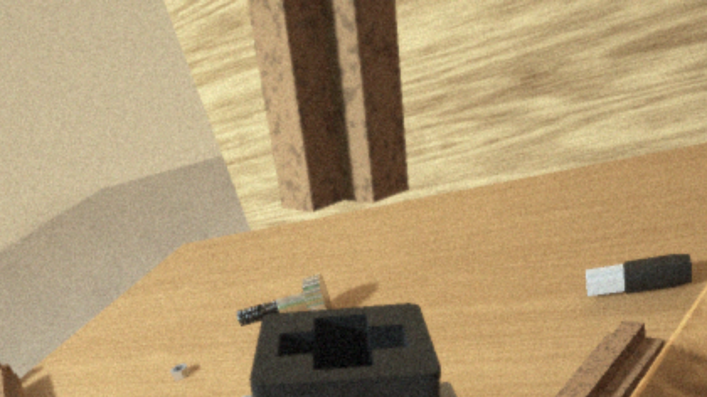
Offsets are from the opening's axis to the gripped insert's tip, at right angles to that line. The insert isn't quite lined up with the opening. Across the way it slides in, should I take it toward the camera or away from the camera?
toward
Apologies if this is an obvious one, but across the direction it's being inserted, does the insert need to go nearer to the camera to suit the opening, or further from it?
nearer
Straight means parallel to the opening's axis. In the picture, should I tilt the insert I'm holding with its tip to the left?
Yes
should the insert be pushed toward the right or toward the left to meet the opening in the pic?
toward the left
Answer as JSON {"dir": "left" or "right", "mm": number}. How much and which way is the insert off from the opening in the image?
{"dir": "right", "mm": 2.0}
